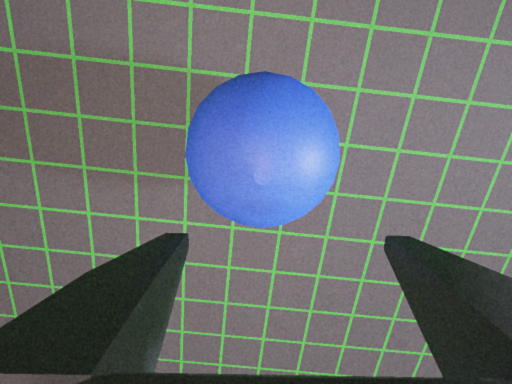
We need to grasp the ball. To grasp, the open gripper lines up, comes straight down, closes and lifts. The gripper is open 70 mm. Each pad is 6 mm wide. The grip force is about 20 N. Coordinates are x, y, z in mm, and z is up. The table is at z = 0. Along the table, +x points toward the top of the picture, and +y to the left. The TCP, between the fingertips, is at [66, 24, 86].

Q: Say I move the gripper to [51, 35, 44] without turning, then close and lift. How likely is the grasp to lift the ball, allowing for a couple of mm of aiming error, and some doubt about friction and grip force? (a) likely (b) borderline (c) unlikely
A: c

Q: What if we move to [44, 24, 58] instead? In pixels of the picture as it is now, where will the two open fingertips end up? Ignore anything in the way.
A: [203, 250] and [354, 252]

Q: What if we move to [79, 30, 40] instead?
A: [192, 165] and [339, 167]

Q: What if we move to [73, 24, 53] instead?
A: [203, 188] and [360, 189]

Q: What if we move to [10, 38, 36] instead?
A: [189, 279] and [312, 281]
